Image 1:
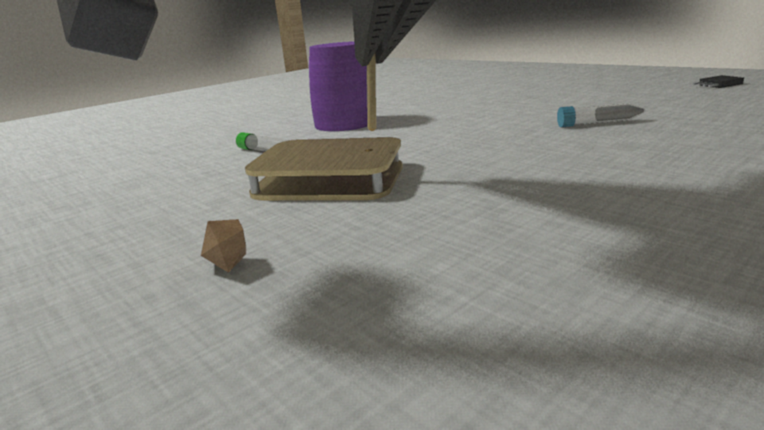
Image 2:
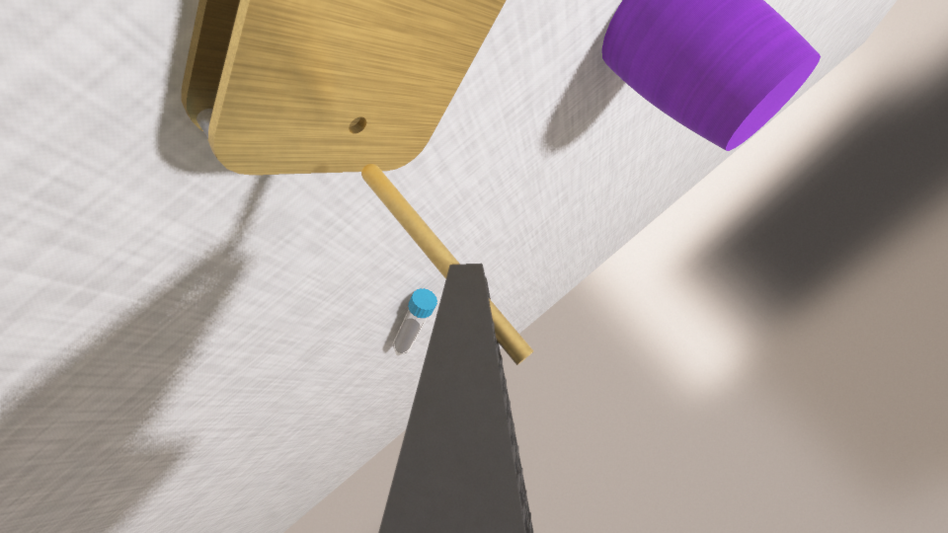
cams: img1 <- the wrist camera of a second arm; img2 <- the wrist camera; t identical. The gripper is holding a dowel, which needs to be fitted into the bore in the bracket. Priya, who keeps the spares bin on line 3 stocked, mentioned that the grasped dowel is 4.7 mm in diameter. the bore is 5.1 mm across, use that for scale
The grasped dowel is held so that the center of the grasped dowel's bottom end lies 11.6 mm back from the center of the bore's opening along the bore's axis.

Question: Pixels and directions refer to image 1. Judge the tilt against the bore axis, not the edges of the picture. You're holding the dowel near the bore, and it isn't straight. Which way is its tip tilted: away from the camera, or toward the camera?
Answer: toward
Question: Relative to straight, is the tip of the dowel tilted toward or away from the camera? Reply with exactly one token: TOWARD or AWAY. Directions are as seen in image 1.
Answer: TOWARD
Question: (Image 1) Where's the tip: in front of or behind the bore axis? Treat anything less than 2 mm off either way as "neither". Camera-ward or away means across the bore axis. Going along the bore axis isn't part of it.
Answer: in front
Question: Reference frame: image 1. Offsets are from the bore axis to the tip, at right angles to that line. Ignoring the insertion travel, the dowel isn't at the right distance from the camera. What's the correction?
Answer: Move it farther from the camera.
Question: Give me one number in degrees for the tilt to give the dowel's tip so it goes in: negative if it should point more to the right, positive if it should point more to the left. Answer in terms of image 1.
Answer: -4°
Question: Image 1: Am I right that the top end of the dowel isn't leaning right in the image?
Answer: No
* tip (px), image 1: (372, 131)
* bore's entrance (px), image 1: (369, 150)
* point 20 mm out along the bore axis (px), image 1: (365, 114)
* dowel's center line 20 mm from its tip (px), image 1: (371, 93)
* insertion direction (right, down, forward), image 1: [0.08, 0.92, 0.38]
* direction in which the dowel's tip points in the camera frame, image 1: [0.01, 0.95, 0.32]
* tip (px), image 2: (365, 167)
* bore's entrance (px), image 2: (357, 125)
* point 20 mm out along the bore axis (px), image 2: (402, 178)
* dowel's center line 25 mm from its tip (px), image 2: (428, 242)
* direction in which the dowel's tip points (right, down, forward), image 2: [-0.63, -0.74, 0.24]
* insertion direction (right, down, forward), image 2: [-0.61, -0.72, 0.33]
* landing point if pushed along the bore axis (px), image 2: (340, 136)
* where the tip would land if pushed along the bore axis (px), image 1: (374, 151)
